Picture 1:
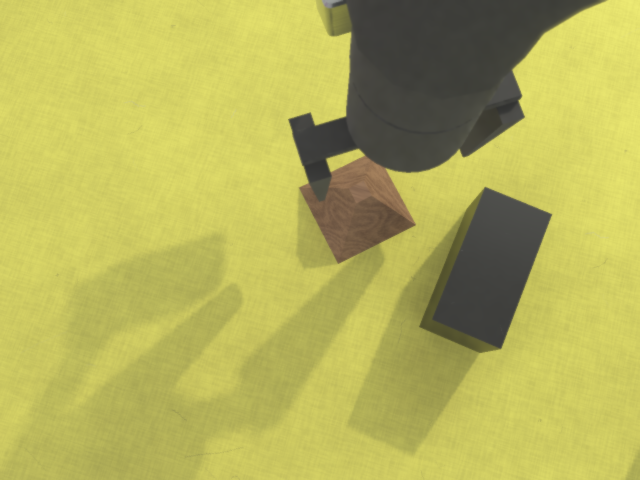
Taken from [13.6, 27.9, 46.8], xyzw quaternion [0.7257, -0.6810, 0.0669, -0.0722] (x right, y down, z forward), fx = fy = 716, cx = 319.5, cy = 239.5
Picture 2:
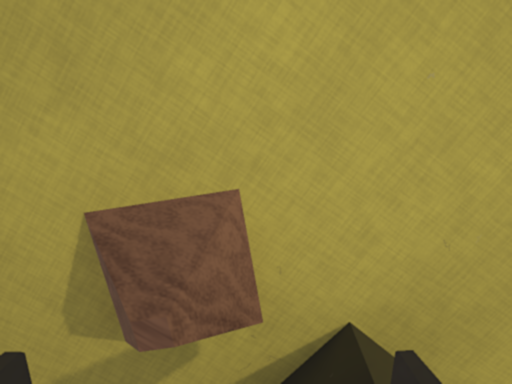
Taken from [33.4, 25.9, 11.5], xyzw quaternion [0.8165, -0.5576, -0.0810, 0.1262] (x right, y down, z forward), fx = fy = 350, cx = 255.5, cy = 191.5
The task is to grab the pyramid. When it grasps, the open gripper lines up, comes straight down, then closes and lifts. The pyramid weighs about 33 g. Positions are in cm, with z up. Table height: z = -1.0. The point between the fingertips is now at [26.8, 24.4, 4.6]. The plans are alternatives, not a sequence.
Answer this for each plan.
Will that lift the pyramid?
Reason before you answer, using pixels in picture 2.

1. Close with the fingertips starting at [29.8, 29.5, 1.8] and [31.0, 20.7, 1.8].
Open fingertips: [88, 162] and [385, 228]
Their height above the table: 2.8 cm
Way in: clear.
Between the pads: nothing. They close 2.3 cm to the side of it.
Answer: No.

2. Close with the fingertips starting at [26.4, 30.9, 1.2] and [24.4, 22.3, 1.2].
Open fingertips: [28, 237] and [256, 363]
Their height above the table: 2.2 cm
Way in: clear.
The fingers overlap it by 1.6 cm from their tips.
They meet a corner or a slope.
That's too steep for friction to hold.
Answer: No.
